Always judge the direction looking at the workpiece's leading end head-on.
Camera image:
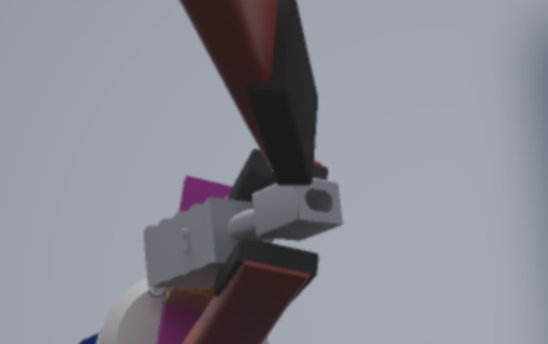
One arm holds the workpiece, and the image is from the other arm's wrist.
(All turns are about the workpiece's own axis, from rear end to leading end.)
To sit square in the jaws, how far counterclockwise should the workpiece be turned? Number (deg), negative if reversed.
-16
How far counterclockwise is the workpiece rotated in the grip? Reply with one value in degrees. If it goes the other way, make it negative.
16
